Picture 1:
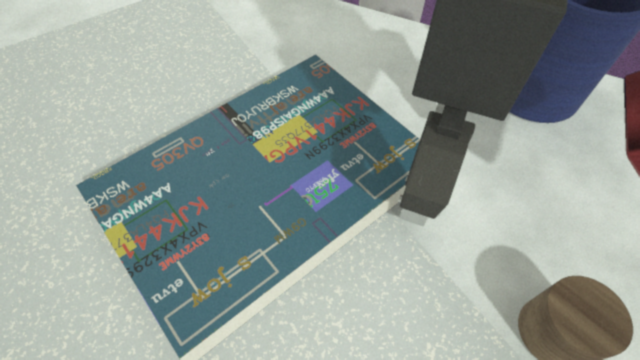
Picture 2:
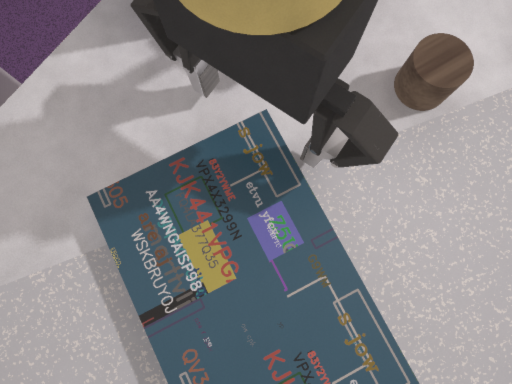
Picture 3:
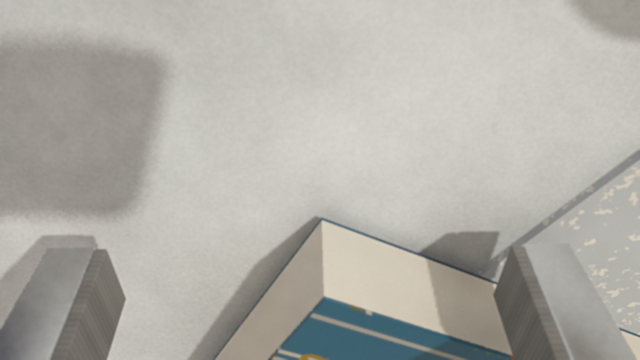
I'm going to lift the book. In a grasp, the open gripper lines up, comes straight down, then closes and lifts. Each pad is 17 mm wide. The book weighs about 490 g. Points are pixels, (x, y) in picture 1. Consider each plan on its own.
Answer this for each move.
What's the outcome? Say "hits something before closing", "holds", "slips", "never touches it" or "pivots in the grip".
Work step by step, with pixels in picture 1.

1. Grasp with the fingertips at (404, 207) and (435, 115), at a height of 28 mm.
Way in: clear.
Between the pads: nothing. They close 6 mm short of it.
Answer: never touches it

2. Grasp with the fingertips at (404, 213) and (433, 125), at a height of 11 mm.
Way in: clear.
The fingers overlap it by 11 mm from their tips.
They meet a corner or a slope.
That's too steep for friction to hold.
Answer: slips
